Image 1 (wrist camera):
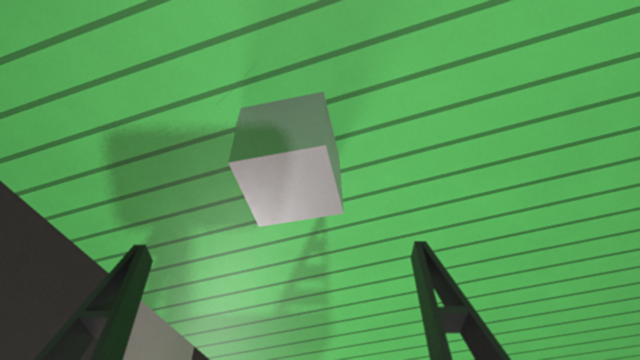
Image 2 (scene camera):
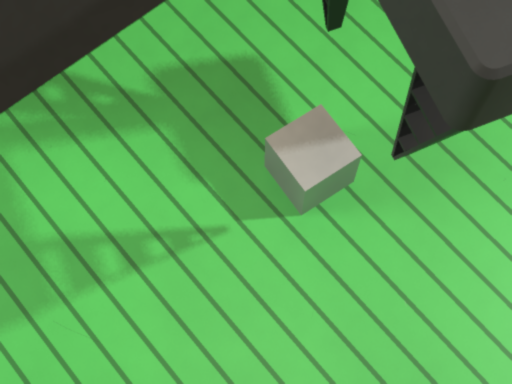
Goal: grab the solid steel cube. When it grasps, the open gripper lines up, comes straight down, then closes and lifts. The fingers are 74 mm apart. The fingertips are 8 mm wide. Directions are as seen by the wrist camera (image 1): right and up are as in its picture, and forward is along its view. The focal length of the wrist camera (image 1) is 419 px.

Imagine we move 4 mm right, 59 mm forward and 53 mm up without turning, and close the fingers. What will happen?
It slips out as the fingers close.

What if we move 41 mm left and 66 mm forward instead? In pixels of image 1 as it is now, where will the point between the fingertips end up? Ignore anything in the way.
(202, 225)

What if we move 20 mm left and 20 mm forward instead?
(225, 240)
